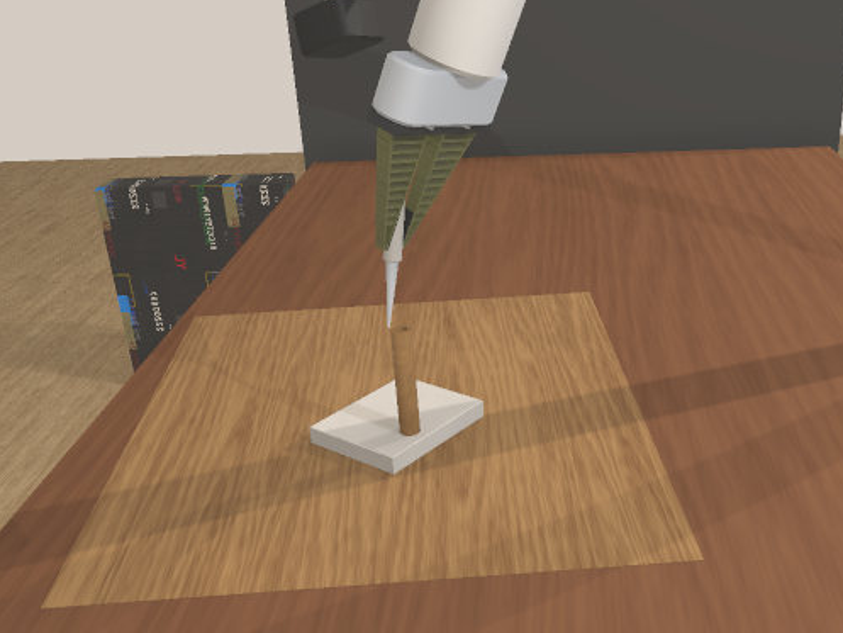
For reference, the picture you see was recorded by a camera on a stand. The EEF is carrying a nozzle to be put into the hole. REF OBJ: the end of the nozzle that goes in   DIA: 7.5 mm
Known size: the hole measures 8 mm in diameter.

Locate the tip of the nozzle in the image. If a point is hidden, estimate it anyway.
(388, 327)
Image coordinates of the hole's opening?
(401, 329)
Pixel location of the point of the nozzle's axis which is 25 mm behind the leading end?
(390, 286)
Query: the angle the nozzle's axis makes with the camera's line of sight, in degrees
75
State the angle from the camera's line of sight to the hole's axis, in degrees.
67
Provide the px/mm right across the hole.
1.7
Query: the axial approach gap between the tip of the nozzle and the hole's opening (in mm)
2
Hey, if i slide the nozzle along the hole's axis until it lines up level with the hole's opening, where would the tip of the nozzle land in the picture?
(388, 329)
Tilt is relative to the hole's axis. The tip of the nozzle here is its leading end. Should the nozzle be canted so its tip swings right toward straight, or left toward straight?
Right
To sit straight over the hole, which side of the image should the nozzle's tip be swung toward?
Right
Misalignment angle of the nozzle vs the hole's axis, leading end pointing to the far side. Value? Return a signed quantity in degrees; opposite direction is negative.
-7
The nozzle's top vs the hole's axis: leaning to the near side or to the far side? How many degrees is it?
7 deg to the far side
